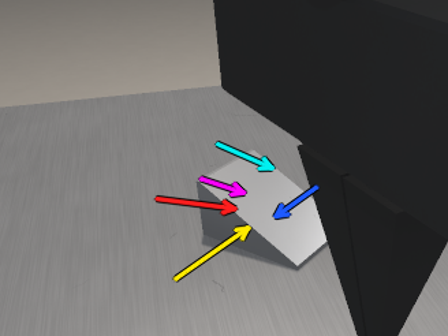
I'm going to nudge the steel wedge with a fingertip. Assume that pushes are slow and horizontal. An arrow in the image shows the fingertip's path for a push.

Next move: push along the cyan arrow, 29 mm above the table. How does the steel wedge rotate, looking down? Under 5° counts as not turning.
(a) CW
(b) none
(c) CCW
a
